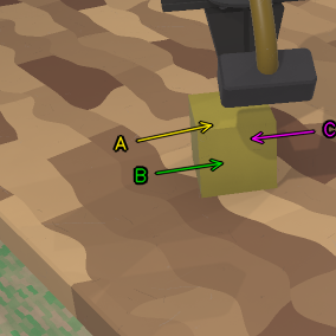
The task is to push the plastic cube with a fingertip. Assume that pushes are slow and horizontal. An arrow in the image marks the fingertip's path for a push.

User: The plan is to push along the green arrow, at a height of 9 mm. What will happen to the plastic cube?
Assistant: It slides along with almost no turn.
